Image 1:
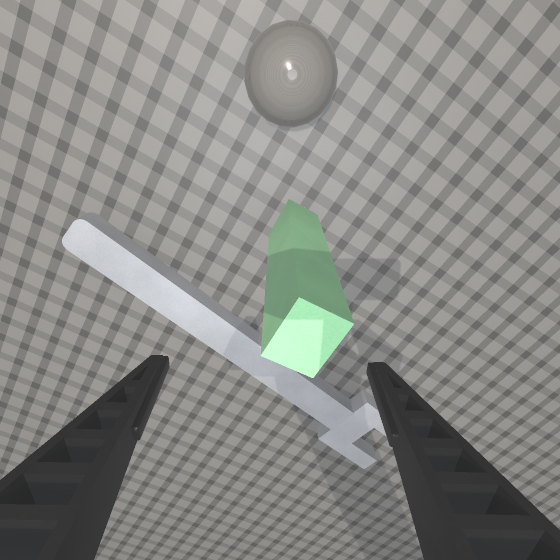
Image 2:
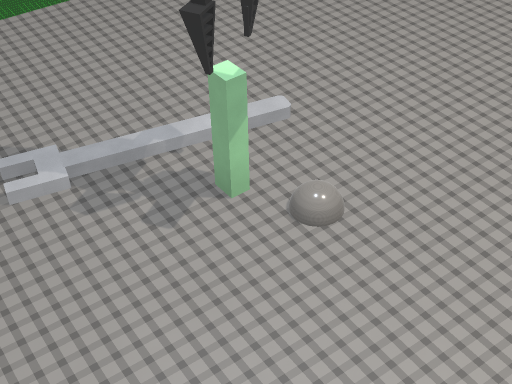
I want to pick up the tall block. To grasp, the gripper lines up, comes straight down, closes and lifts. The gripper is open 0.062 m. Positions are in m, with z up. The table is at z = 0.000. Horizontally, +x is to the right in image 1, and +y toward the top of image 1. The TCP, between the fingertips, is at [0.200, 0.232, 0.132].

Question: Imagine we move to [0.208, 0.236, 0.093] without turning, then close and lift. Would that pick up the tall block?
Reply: Yes

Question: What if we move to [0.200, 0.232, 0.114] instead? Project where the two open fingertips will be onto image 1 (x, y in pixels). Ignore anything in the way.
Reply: [183, 327] and [355, 333]

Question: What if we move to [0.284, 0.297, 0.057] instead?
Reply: [399, 121] and [544, 127]
